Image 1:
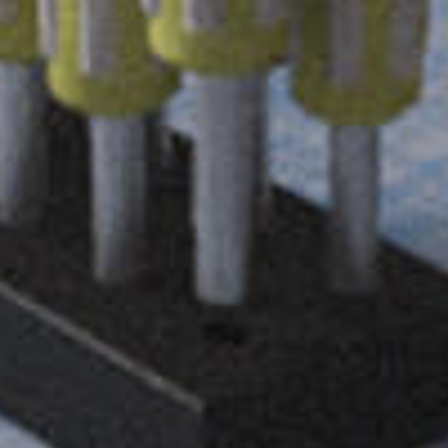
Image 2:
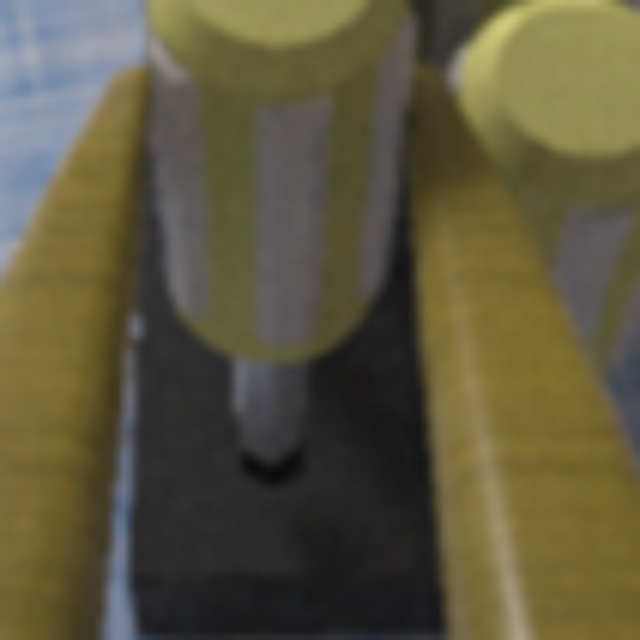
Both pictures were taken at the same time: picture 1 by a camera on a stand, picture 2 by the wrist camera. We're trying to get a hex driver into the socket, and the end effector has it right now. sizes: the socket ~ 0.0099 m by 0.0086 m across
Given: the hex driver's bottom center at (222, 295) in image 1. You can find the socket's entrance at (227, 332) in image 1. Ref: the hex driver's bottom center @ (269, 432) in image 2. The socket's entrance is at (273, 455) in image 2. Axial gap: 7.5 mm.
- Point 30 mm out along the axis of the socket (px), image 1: (226, 177)
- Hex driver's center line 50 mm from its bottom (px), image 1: (220, 30)
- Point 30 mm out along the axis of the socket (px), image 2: (276, 365)
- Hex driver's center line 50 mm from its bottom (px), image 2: (272, 261)
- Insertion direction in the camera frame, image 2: [-0.01, 0.55, 0.84]
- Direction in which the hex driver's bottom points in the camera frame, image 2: [-0.01, 0.55, 0.84]
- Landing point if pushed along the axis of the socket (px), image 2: (269, 452)
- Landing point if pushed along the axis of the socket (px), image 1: (223, 333)

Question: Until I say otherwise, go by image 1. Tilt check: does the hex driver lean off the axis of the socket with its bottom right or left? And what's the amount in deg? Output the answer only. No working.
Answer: 0°
